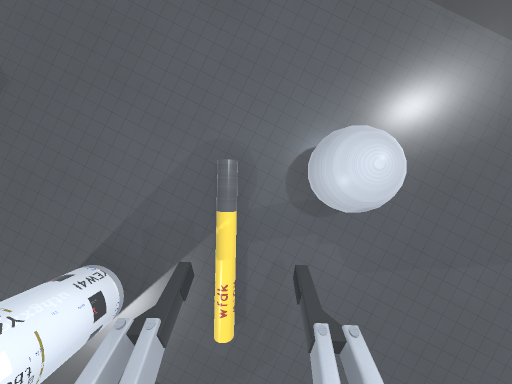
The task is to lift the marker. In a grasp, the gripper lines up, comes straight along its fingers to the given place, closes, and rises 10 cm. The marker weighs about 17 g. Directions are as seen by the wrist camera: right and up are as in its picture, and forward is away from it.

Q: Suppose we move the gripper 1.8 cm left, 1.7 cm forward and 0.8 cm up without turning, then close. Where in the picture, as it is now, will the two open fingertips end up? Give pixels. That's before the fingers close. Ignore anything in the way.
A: (178, 249) and (266, 251)

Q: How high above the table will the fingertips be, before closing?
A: 1.1 cm

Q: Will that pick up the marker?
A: Yes.

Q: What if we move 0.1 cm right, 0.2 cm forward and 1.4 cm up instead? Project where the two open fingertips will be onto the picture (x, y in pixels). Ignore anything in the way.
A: (195, 247) and (294, 250)

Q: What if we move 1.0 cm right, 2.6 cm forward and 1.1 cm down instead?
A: (215, 268) and (299, 270)
